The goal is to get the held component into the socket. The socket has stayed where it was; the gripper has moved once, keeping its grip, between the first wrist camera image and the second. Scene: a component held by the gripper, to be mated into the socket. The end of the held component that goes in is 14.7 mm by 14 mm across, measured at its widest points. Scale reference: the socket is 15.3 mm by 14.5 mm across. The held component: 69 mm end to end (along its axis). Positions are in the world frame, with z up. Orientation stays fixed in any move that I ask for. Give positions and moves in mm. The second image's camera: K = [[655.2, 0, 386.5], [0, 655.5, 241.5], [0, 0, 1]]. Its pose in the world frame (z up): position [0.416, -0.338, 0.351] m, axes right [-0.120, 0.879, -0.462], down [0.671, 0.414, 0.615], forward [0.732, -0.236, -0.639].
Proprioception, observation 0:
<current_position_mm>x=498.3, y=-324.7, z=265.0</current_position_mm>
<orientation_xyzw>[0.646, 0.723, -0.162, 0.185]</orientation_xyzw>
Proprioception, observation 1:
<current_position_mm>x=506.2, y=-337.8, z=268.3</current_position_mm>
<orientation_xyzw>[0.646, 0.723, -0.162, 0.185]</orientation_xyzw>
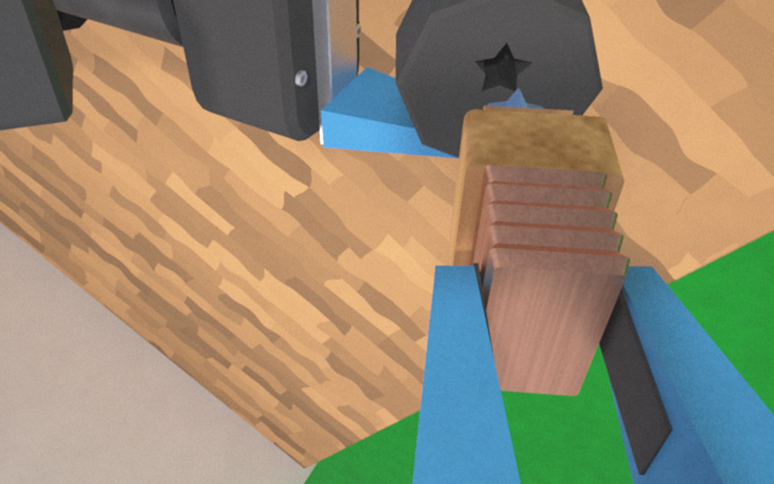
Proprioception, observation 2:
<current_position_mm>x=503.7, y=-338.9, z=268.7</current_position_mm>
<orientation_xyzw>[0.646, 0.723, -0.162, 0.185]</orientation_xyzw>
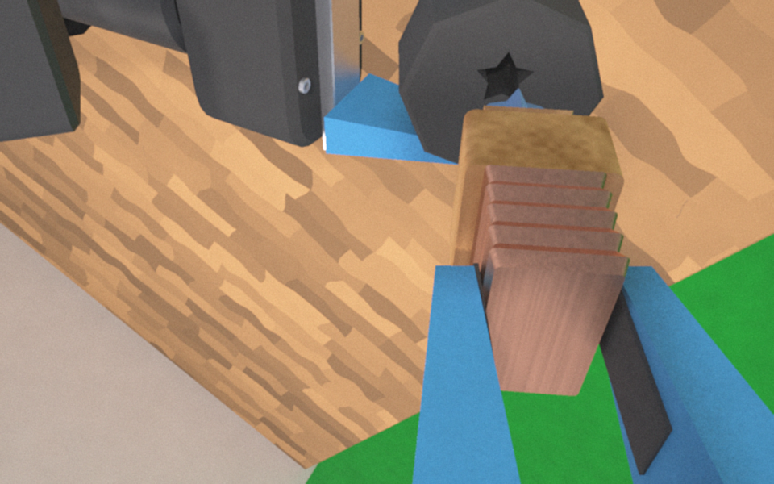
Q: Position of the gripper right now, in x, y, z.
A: x=503.7, y=-338.9, z=268.7
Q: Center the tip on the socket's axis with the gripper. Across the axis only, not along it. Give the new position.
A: x=505.3, y=-338.7, z=268.7
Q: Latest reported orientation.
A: [0.646, 0.723, -0.162, 0.185]
